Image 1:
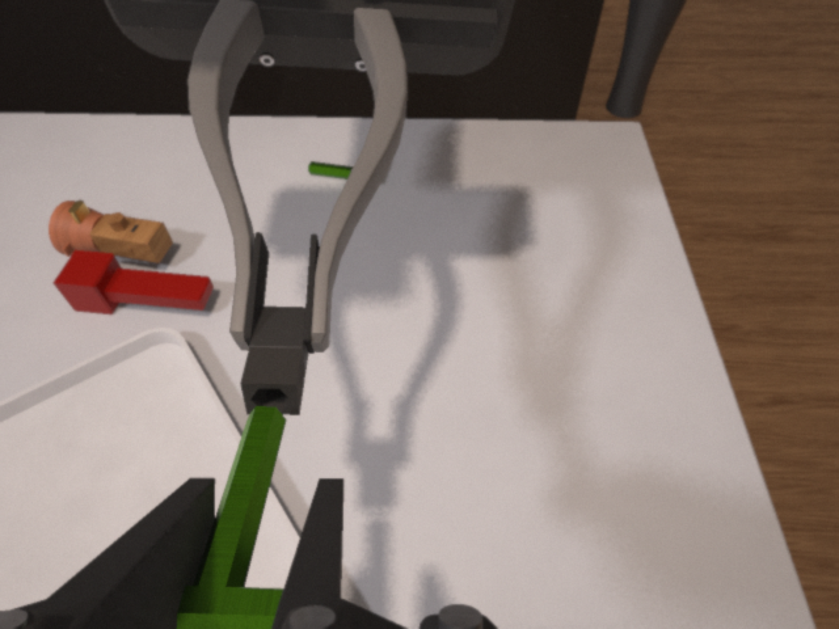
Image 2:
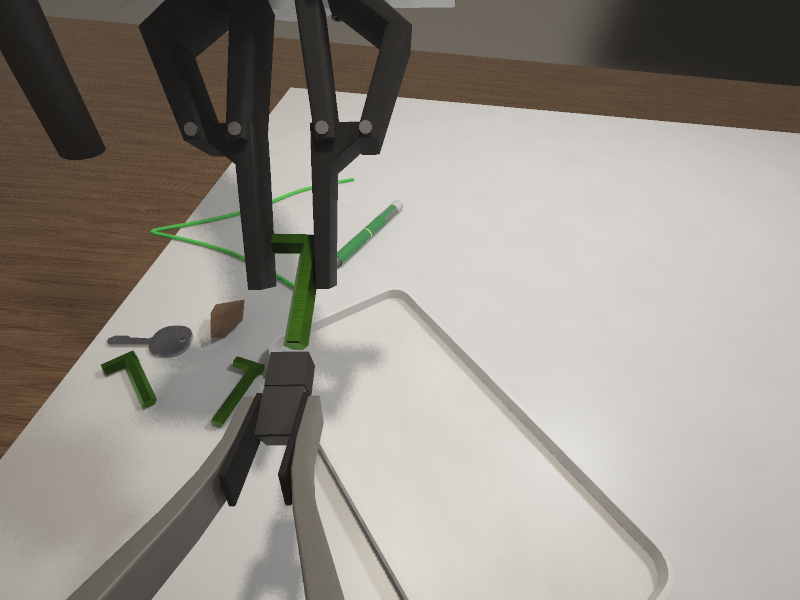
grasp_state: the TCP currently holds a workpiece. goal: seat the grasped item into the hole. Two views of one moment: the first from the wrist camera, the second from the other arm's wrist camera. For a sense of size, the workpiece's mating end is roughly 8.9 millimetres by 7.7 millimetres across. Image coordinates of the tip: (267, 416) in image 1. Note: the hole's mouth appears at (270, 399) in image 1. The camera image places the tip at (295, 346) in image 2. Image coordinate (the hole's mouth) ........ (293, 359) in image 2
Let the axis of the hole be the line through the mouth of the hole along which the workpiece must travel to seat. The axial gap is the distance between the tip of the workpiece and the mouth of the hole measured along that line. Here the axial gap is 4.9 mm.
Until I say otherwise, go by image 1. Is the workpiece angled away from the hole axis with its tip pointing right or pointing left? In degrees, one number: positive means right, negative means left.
4
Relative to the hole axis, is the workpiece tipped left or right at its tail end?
left
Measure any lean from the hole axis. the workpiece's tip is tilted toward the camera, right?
no
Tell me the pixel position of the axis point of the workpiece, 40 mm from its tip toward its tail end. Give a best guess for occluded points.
(219, 585)
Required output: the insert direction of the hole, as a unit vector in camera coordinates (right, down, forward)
[-0.04, -0.67, 0.74]
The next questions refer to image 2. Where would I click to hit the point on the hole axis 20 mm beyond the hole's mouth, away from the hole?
(301, 310)
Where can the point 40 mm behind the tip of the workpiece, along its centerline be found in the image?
(310, 253)
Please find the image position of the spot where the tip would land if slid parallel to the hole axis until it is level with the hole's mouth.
(293, 359)
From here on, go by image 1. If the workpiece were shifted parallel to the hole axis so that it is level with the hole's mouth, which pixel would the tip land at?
(270, 400)
